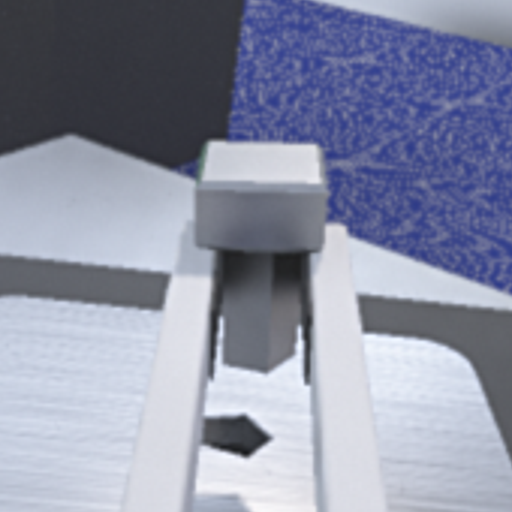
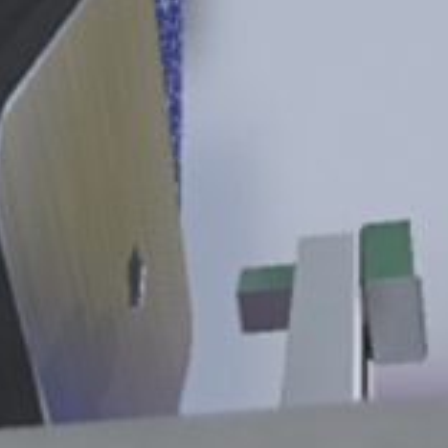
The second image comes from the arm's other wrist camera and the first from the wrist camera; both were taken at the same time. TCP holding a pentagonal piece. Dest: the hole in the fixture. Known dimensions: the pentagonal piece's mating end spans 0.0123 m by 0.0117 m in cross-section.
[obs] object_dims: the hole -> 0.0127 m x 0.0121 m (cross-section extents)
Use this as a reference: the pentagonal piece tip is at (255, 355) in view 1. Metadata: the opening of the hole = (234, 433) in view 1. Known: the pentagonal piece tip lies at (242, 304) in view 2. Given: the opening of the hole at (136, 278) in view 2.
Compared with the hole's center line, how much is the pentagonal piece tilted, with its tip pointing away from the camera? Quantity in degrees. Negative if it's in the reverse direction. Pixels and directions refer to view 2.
3
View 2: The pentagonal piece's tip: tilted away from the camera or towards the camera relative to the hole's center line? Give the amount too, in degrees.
Away, 3 degrees
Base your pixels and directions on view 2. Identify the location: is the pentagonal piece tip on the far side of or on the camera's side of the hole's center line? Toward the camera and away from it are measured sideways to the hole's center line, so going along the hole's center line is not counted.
Camera's side
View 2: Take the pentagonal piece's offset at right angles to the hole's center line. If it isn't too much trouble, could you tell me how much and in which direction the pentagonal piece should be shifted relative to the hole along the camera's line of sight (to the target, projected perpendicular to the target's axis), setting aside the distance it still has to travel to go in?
4.6 mm away from the camera
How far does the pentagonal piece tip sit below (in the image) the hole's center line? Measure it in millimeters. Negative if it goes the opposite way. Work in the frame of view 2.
4.7
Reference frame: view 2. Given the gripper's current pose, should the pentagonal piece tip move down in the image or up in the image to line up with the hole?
Up
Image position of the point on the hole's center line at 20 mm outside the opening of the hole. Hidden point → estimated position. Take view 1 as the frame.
(249, 335)
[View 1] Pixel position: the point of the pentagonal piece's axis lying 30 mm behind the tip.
(261, 177)
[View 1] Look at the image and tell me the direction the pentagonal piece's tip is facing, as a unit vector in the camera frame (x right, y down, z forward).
[-0.01, 0.88, 0.47]
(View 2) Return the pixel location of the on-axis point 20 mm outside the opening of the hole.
(244, 278)
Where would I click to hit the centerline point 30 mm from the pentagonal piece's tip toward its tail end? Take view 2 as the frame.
(408, 289)
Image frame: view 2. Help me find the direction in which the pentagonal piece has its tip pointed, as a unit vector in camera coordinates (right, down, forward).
[-0.99, 0.09, 0.05]
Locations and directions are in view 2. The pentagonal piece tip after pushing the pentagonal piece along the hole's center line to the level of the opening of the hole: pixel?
(129, 304)
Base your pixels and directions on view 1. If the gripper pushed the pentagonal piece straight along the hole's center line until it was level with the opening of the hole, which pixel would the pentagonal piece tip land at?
(239, 457)
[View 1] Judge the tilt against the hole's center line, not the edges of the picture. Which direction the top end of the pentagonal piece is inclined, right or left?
It is inclined to the left.
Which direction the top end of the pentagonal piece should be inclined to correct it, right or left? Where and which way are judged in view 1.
It should be inclined to the right.
